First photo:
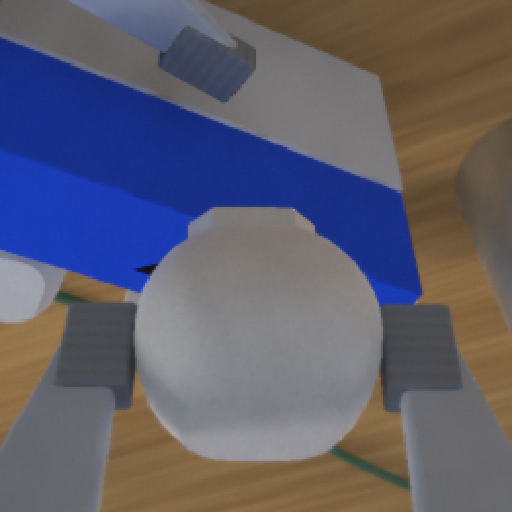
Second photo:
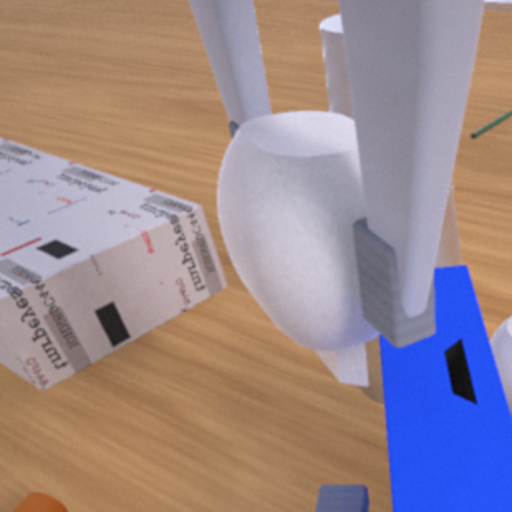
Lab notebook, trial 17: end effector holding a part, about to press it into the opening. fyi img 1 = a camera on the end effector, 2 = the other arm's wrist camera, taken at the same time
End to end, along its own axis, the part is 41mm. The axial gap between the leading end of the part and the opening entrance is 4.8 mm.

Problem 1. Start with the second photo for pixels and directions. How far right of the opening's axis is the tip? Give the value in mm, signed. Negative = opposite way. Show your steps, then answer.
Tip at x=335, y=362, opening at x=458, y=370
Gap along the axis ≈ 4.8 mm
Pushed straight in, it lands at x=339, y=382
Its miss has a component of 119.6 px left
Scale that way ≈ 5.11 px/mm
Offset = 119.6 / 5.11 = 23.4 mm
Answer: -23.4

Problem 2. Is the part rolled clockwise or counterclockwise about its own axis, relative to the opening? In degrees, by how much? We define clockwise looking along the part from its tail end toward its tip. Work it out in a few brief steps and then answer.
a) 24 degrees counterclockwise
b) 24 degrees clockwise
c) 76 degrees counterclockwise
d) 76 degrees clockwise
Across its tip, its midline runs from x=326, y=365 to x=344, y=359
Matched to the opening, that would run from x=325, y=363 to x=345, y=361
So it's rolled about 24° counterclockwise
Answer: a

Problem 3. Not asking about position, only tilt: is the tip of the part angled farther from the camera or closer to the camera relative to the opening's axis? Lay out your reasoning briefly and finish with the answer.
If it were straight, the part would be seen about 54° from end-on
It's seen about 56° from end-on
Its tail end leans 56 - 54 = 2° farther from the camera, so its tip points closer to the camera
Answer: Closer

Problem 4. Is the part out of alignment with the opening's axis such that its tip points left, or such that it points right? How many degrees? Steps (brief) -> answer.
Tip at x=335, y=362
30 mm back along its center line: x=315, y=204
If it were straight, that would be at x=301, y=208
The difference has a component of 13.6 px right
At about 6.39 px/mm, that's 13.6 / 6.39 = 2.1 mm
Its tail end leans asin(2.1 / 30) = 4° that way, so its tip points left
Answer: 4 degrees left
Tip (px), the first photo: x=252, y=214
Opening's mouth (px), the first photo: x=191, y=280
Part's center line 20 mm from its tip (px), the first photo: x=256, y=310
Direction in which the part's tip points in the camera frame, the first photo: [-0.02, -0.76, 0.65]
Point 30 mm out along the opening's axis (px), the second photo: x=451, y=223
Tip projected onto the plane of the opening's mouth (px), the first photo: x=251, y=195
